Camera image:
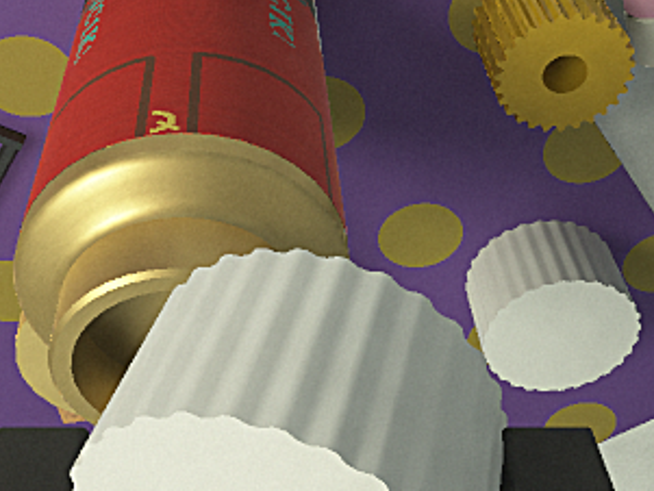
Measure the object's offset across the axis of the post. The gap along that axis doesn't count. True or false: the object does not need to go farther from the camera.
False
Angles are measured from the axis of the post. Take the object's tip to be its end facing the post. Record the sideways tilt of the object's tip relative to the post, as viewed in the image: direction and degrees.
Right, 20°
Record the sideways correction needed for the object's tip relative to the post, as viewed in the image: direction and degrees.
Left, 20°
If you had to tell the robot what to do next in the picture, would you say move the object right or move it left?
I'd say move it left.
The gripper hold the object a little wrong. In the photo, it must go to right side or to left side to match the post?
Left side
